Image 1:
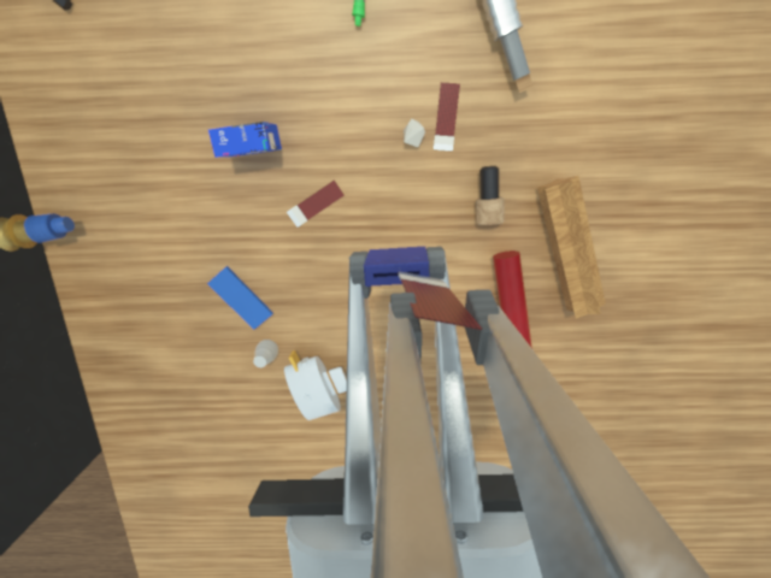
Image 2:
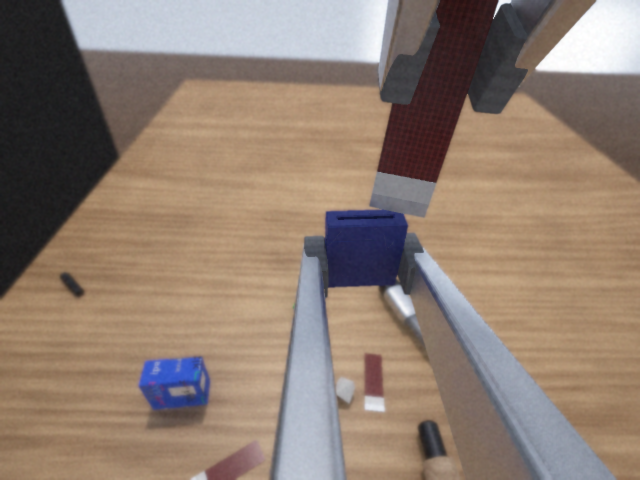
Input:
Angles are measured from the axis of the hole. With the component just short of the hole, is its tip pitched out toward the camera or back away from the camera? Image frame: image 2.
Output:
Out toward the camera

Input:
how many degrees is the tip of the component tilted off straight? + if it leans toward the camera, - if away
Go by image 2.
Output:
+6°

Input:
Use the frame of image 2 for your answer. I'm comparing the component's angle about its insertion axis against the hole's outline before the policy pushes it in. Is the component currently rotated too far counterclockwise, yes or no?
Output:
No.

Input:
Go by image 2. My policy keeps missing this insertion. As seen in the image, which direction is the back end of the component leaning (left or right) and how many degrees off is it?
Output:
Right, 4 degrees

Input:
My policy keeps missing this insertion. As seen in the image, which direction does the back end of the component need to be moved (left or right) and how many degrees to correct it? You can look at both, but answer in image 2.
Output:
Left, 4 degrees

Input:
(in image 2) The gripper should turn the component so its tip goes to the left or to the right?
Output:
So the tip goes to the right.

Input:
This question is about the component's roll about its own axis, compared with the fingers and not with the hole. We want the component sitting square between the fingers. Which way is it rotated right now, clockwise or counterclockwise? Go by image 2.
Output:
Right now it's rotated clockwise, by 14°.

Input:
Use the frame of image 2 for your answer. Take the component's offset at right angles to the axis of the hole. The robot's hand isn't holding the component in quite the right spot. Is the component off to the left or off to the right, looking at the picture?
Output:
It's off to the right.
